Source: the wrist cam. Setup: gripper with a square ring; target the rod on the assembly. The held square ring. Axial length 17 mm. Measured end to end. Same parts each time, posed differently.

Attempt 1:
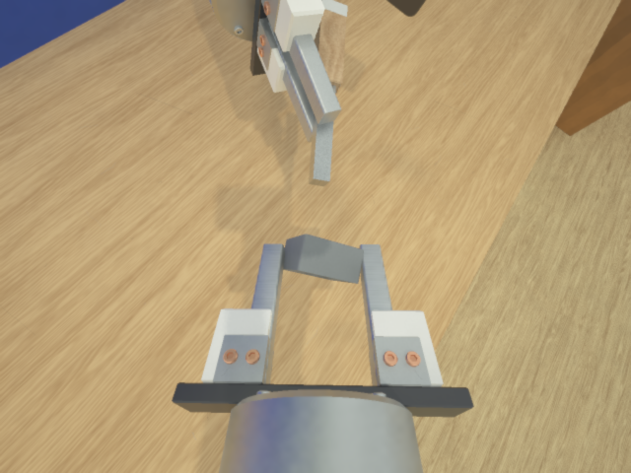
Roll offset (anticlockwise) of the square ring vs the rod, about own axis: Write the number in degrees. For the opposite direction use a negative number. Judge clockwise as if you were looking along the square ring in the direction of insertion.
-6

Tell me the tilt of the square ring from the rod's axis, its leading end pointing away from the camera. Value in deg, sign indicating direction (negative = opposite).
2

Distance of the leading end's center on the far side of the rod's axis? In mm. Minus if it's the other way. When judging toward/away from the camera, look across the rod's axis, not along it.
12.5

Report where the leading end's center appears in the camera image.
(323, 244)

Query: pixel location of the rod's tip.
(318, 182)

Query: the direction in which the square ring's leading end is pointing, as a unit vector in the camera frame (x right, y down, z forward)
[0.20, -0.96, 0.18]

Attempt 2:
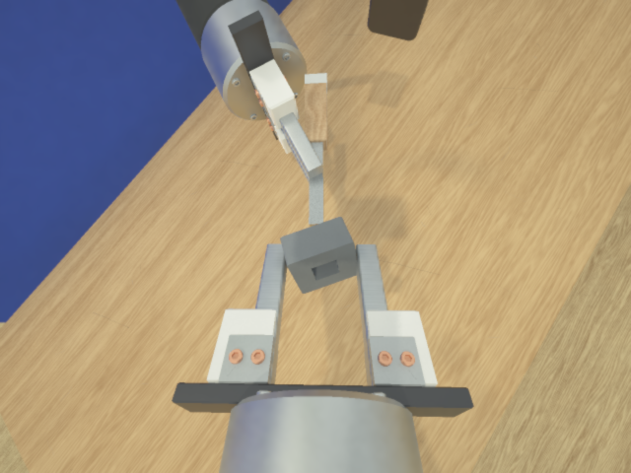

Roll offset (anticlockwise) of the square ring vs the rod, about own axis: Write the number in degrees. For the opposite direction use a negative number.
3

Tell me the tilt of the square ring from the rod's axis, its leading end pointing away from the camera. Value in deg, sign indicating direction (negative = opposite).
29

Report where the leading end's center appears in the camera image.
(316, 244)

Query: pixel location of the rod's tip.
(316, 225)

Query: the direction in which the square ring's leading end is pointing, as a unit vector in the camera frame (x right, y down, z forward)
[-0.27, -0.75, 0.60]

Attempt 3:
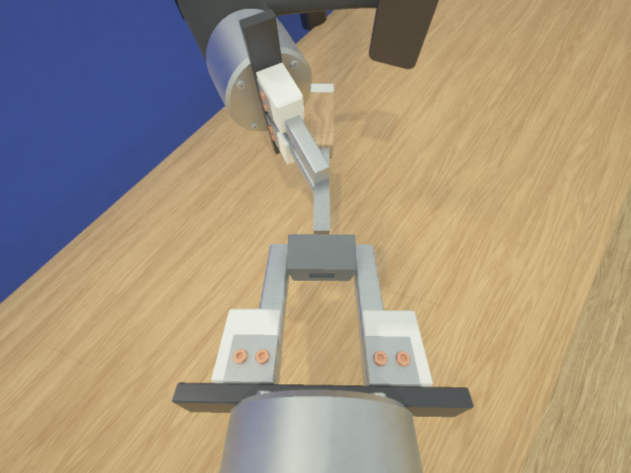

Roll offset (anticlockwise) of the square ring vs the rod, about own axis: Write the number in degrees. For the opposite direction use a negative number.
0

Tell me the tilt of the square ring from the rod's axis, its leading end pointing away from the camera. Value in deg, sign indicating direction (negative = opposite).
0

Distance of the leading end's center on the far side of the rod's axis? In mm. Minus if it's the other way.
0.0

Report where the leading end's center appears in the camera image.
(321, 244)

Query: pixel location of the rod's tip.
(321, 233)

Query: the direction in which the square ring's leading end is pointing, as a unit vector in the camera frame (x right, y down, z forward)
[0.01, -0.95, 0.32]
